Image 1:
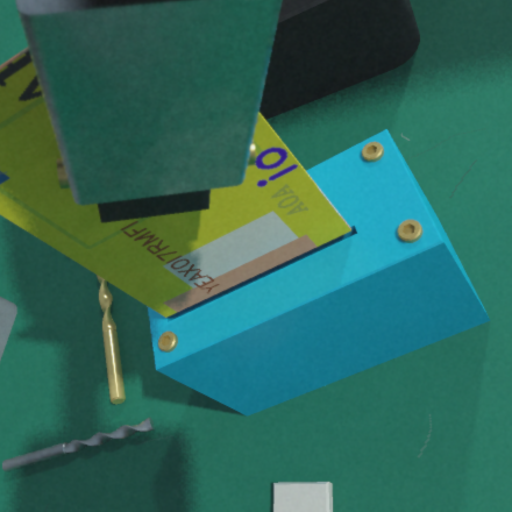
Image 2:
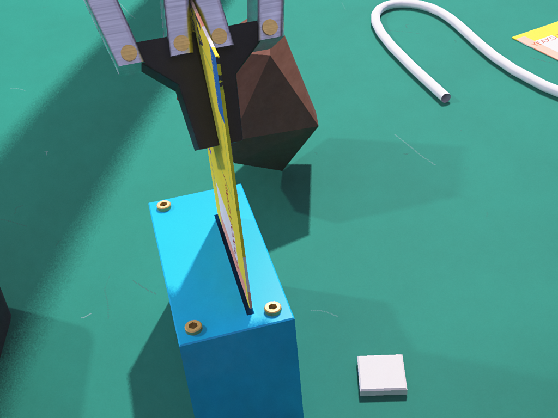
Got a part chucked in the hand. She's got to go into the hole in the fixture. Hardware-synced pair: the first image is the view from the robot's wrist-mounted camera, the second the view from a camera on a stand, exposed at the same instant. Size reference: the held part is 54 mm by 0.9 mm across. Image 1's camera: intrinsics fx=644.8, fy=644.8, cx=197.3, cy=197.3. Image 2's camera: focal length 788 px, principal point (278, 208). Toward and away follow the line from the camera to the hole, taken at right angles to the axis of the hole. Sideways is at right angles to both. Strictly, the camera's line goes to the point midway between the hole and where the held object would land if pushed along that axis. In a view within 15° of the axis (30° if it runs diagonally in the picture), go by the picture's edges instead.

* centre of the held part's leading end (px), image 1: (253, 275)
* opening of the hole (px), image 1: (256, 276)
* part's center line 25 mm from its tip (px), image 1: (203, 231)
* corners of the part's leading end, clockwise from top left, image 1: (170, 312), (345, 230), (346, 233), (170, 315)
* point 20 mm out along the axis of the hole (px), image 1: (217, 242)
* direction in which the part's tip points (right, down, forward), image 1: [0.52, 0.48, 0.71]
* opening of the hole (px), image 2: (232, 260)
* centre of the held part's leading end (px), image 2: (233, 256)
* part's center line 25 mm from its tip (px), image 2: (224, 196)
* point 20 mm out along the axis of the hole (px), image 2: (225, 213)
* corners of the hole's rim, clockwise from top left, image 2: (214, 214), (220, 213), (254, 313), (247, 315)
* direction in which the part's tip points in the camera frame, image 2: [0.08, 0.80, 0.59]
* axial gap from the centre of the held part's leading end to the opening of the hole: 1.6 mm
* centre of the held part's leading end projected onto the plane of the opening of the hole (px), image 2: (234, 260)
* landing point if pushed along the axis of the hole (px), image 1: (256, 277)

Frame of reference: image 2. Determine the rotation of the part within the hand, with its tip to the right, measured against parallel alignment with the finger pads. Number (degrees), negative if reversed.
0

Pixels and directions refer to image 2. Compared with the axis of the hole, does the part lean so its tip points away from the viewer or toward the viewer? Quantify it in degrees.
0°

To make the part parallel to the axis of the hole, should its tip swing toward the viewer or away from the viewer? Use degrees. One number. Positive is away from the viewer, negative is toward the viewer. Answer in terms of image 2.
0
